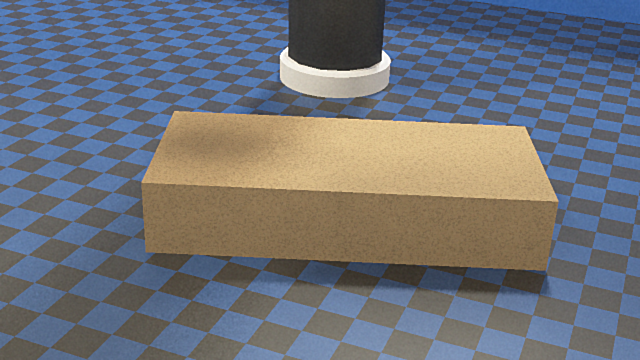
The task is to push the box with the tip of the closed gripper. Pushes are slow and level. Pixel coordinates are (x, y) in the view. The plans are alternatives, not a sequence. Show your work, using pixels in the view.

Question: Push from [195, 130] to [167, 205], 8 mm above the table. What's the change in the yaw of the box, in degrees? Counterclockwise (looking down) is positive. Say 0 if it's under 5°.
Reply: Center of mass: [347, 185]
Looking along the push, its line passes 103 mm right of the center of mass.
Pushing on the right turns it counterclockwise.
Answer: 25

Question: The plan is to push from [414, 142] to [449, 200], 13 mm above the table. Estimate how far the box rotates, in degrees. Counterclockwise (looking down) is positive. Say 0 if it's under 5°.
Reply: Center of mass: [347, 185]
Looking along the push, its line passes 59 mm left of the center of mass.
Pushing on the left turns it clockwise.
Answer: -25

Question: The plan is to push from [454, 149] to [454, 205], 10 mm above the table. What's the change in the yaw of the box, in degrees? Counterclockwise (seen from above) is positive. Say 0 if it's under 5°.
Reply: Center of mass: [347, 185]
Looking along the push, its line passes 63 mm left of the center of mass.
Pushing on the left turns it clockwise.
Answer: -23
